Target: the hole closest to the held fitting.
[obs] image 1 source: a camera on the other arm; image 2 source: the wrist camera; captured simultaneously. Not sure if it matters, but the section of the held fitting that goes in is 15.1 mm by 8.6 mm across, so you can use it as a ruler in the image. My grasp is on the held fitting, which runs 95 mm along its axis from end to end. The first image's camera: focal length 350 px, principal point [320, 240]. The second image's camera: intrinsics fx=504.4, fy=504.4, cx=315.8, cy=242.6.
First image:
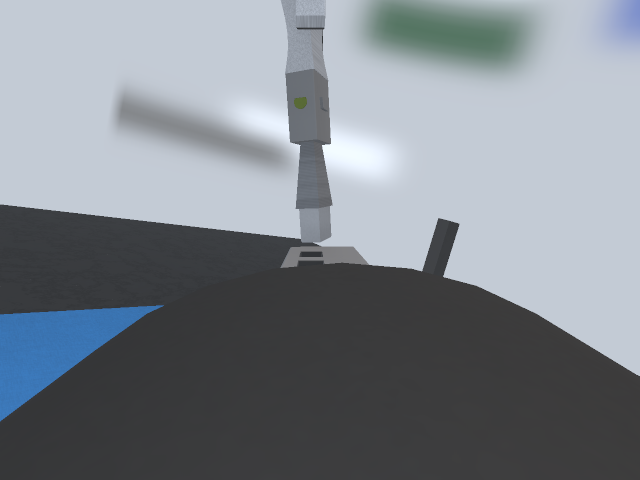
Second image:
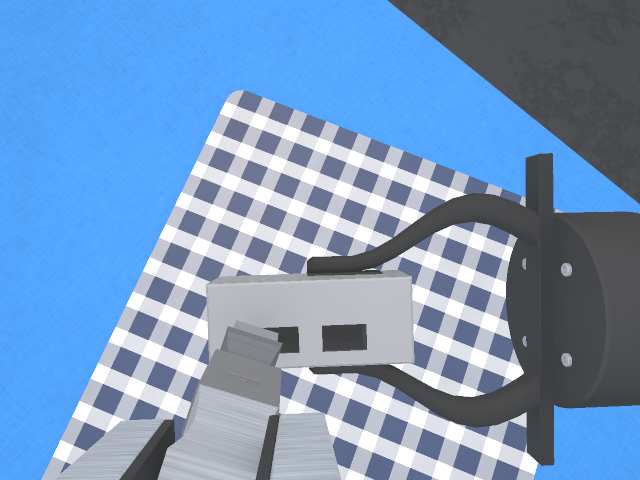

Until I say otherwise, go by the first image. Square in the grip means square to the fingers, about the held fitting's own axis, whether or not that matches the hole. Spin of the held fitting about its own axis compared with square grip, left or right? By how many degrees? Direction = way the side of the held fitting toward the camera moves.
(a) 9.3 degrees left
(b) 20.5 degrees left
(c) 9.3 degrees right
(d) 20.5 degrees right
b
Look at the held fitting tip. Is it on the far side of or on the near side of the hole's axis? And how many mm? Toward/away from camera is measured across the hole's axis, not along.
far side, 8 mm
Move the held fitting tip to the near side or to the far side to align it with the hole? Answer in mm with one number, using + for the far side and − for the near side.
-8
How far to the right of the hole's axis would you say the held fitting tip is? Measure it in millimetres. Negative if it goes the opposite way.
+2
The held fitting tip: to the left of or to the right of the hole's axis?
right
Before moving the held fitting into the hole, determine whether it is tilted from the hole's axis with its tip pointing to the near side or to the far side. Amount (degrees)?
far side, 2.0 degrees
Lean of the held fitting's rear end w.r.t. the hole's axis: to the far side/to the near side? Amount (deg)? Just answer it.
near side, 2.0 degrees
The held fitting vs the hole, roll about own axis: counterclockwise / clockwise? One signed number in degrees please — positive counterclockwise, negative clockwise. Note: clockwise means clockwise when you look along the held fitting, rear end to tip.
-20.4
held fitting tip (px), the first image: [316, 239]
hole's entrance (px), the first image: [311, 253]
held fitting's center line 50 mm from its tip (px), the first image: [310, 121]
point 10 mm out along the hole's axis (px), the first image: [311, 230]
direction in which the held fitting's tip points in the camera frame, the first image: [0.06, 0.99, 0.14]
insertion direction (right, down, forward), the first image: [0.00, 0.99, 0.11]
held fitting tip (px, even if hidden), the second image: [253, 337]
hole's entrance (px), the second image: [276, 340]
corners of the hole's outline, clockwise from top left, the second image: [254, 329], [297, 327], [298, 351], [255, 353]
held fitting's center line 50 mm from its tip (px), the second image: [238, 392]
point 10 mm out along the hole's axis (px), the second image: [274, 347]
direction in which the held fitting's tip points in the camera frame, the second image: [-0.05, -0.08, 1.00]
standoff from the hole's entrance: 5 mm
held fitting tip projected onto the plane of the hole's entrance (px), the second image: [255, 334]
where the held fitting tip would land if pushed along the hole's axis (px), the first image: [316, 251]
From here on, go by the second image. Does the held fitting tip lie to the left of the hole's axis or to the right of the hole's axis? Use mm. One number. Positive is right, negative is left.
-8
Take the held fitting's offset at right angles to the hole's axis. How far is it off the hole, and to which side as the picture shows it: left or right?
8 mm to the left
